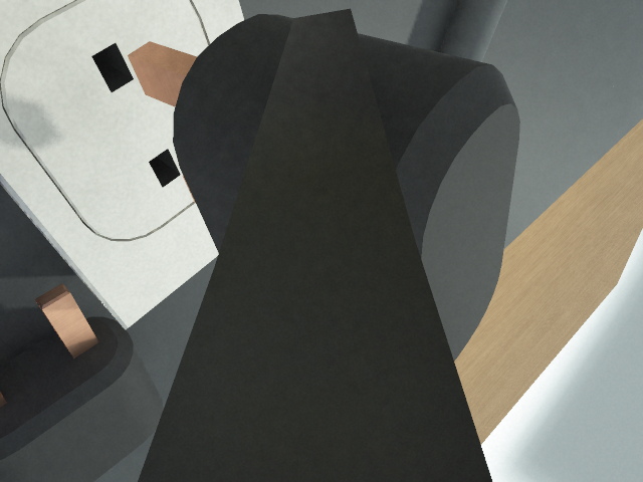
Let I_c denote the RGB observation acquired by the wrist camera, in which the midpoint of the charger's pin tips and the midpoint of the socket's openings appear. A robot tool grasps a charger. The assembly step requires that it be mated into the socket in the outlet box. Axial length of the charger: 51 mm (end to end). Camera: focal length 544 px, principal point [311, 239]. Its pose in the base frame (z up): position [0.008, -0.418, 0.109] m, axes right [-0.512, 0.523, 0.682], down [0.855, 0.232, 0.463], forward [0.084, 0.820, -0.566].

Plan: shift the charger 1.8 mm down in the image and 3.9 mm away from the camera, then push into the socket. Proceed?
No. Swing the charger's rear end 6° down in the image and 3° toward the camera, pivoting on its leading end. Then make that move, and push it straight in.
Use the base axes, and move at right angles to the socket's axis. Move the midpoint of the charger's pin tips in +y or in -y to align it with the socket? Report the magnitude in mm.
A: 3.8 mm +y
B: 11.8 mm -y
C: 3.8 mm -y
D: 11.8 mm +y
A
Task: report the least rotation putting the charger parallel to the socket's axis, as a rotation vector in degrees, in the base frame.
[3, 6, 0]
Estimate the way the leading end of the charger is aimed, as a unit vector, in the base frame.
[0.10, -0.06, -0.99]
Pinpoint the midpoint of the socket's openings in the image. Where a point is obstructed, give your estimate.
[141, 122]
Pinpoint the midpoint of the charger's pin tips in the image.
[172, 130]
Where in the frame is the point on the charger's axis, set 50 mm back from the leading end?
[458, 258]
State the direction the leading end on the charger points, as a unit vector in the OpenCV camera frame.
[-0.76, -0.39, 0.52]
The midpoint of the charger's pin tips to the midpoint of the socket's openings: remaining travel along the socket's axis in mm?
13.4 mm
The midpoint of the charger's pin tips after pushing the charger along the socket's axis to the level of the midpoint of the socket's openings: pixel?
[130, 102]
